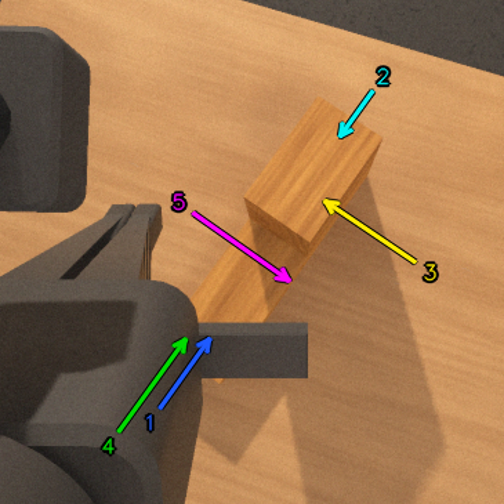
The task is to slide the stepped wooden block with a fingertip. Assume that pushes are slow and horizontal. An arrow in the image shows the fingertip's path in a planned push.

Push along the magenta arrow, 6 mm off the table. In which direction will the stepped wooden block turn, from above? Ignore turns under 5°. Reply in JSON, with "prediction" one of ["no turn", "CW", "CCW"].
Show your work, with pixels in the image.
The push goes from (193, 213) to (288, 280).
In the image, it goes mostly right.
The center of mass is at (291, 215). Projected to the push's height, it's at (291, 223).
The push's line passes below the center of mass.
Pushing right, below the center of mass, turns it counterclockwise.
Answer: {"prediction": "CCW"}
